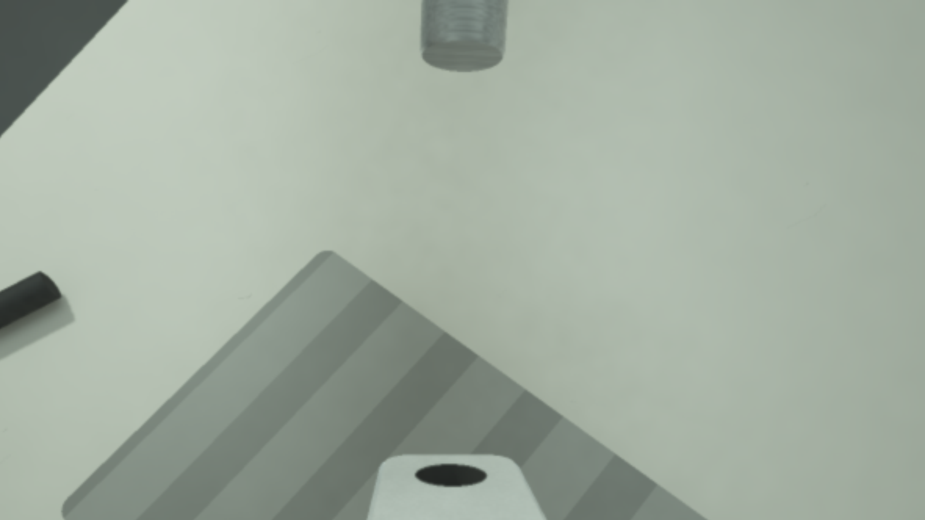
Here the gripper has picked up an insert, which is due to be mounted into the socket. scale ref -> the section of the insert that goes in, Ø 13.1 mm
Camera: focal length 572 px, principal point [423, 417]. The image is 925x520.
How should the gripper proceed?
Swing the insert's rear end 2° left, pivoting on its tip. Shift the insert 1.0 mm left and 2.6 mm away from the camera. Then guide it straight in.
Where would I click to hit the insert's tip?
[462, 57]
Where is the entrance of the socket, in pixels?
[450, 474]
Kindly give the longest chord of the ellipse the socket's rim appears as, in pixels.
72 px
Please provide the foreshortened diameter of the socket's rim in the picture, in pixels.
23 px
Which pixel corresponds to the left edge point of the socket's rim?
[414, 474]
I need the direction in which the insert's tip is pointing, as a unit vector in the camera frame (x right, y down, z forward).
[-0.04, 0.97, 0.23]
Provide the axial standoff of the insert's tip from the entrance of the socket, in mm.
68.6 mm
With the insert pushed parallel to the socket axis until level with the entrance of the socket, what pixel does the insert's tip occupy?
[456, 479]
